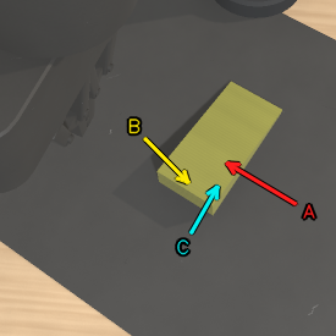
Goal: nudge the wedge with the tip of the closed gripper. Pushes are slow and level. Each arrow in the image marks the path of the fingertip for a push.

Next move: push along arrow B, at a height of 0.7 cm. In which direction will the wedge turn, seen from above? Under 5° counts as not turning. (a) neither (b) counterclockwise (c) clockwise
b
